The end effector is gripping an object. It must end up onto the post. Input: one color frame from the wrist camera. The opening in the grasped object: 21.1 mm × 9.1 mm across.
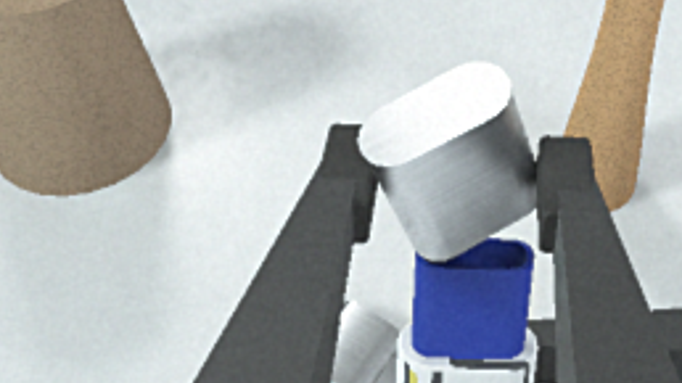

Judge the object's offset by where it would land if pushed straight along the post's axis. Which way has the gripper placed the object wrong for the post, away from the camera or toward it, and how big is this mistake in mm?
Away from the camera, 2.0 mm.
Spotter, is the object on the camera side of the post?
No
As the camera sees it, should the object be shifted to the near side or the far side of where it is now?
the near side
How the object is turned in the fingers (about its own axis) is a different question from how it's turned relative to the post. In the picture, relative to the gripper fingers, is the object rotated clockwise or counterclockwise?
It's rotated counterclockwise.
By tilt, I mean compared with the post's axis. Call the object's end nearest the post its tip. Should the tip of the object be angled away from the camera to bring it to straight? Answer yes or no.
no
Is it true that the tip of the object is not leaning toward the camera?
Yes
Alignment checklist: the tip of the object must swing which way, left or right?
left
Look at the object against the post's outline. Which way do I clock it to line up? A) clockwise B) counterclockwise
A
